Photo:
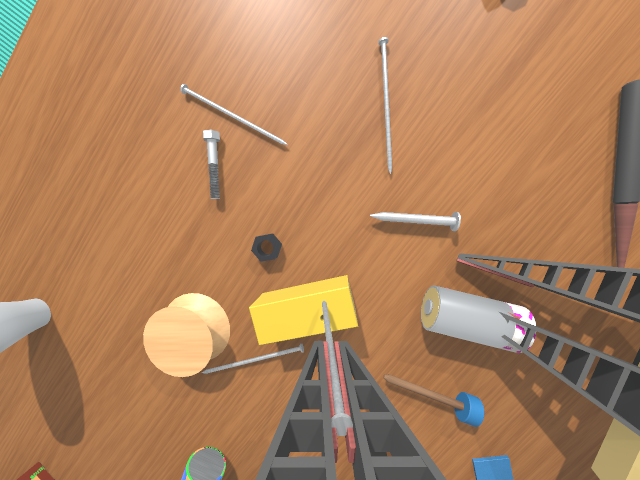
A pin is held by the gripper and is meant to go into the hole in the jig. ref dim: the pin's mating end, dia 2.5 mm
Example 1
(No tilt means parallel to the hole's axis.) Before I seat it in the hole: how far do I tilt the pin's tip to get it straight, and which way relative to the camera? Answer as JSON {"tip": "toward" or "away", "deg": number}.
{"tip": "away", "deg": 4}
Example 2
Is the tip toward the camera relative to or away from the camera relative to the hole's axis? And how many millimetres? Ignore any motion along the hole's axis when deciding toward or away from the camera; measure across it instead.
toward, 11 mm
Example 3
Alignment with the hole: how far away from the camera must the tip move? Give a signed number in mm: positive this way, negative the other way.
11
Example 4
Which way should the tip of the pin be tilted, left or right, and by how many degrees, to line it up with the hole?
Right, 8 degrees
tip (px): [323, 300]
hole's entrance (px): [324, 318]
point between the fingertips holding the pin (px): [330, 346]
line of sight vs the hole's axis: 23°
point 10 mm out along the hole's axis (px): [322, 326]
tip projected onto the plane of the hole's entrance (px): [324, 298]
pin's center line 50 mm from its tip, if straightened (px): [314, 349]
